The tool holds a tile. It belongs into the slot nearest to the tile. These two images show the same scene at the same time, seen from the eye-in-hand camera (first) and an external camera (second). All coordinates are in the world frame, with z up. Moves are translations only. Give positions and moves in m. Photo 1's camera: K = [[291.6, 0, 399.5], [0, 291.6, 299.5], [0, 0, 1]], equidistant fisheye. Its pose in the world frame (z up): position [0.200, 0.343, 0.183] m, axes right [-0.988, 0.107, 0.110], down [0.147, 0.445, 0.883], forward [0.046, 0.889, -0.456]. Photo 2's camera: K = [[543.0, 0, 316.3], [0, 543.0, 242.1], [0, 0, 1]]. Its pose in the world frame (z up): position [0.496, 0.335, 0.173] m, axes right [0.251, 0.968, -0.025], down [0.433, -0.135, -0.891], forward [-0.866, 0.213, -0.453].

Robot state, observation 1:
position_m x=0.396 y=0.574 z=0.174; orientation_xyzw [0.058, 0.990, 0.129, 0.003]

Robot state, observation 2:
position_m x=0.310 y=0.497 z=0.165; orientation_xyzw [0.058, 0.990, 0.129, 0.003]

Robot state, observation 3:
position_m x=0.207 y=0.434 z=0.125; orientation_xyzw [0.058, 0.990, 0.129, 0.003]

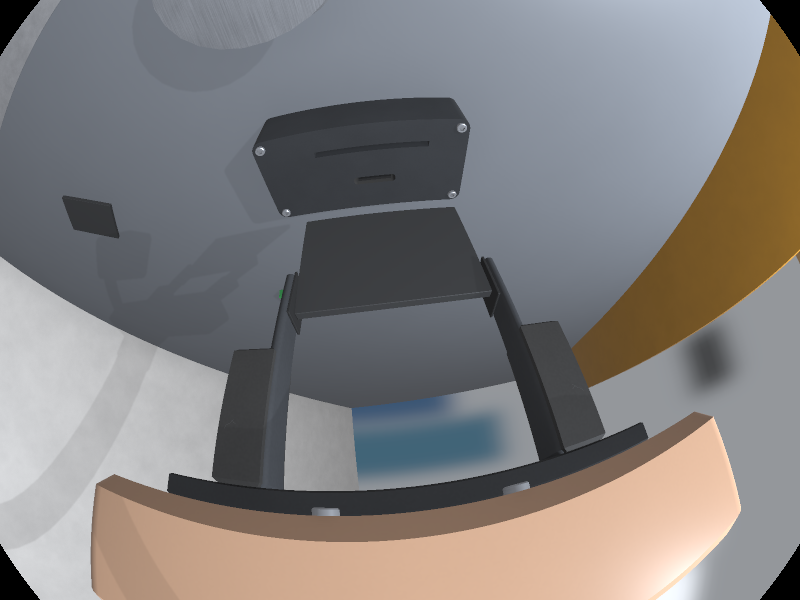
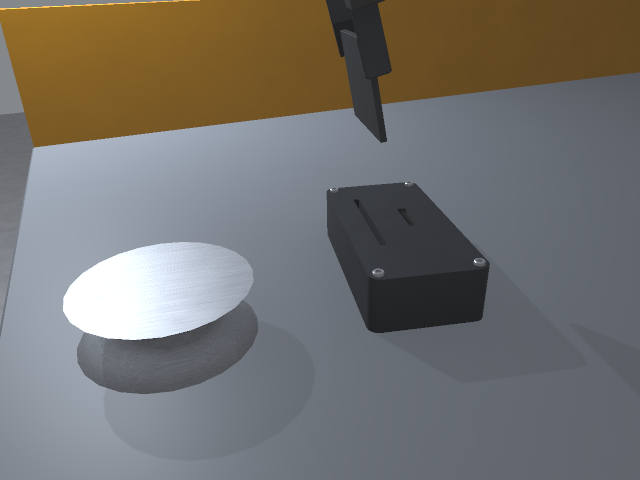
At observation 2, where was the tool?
x=0.310 y=0.497 z=0.165

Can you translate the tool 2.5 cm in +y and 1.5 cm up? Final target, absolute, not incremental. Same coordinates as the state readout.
x=0.207 y=0.459 z=0.140

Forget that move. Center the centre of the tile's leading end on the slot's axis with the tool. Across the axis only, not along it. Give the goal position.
x=0.209 y=0.434 z=0.125
